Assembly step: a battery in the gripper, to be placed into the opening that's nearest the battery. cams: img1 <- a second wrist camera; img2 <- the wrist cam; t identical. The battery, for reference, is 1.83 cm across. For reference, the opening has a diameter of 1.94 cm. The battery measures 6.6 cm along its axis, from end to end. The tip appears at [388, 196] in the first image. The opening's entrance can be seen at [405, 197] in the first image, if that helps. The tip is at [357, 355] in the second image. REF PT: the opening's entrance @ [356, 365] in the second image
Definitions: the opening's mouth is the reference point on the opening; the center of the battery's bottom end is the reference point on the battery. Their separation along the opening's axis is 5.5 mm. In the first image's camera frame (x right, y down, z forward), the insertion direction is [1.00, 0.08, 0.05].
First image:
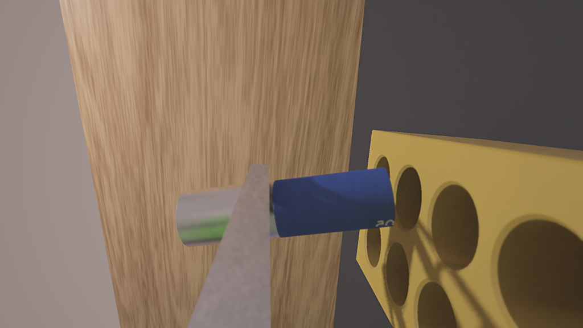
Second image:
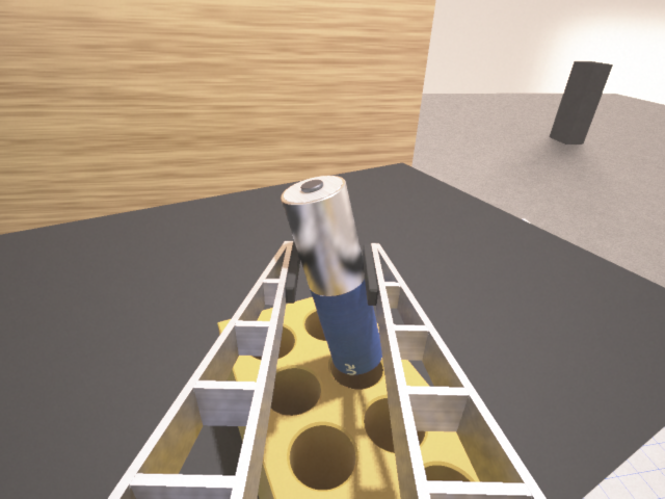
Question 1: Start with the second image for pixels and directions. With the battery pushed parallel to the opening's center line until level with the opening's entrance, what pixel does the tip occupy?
[356, 365]
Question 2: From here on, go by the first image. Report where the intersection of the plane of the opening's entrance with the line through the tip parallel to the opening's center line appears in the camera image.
[405, 197]
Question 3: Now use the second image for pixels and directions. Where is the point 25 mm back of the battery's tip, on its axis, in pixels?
[343, 301]
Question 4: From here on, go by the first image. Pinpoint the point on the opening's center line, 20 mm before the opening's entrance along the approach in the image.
[342, 193]
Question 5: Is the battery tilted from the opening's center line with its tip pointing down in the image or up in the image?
up
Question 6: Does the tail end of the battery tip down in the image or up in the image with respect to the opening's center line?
down
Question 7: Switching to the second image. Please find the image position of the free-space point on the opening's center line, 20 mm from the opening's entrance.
[360, 324]
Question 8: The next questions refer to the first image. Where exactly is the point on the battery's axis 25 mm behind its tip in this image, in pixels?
[308, 205]
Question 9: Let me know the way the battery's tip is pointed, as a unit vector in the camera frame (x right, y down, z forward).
[0.99, -0.12, -0.10]
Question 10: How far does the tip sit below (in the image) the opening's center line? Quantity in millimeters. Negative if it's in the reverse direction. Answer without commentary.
0
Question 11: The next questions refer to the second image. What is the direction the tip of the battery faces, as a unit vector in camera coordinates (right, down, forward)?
[0.23, 0.83, 0.50]
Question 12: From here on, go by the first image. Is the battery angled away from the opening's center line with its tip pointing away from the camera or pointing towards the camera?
towards
